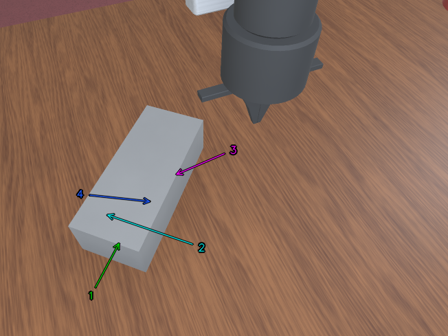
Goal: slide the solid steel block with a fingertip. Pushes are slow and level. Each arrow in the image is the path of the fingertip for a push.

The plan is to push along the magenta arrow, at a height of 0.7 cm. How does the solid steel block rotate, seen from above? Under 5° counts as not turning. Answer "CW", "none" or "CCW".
CCW
